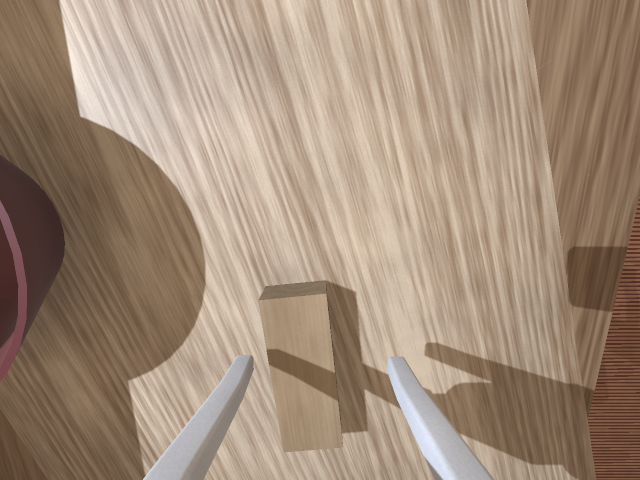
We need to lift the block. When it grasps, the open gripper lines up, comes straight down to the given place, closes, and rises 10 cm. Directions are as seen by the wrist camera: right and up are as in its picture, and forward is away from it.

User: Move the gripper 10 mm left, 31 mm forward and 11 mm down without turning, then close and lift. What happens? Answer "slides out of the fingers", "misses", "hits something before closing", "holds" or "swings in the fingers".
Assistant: holds

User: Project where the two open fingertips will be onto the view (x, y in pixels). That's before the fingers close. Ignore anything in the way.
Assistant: (248, 359) and (358, 360)

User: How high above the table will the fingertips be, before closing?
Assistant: 6 mm

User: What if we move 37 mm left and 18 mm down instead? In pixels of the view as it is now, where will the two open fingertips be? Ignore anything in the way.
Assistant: (182, 399) and (316, 400)

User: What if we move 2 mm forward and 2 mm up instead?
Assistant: (254, 357) and (386, 359)
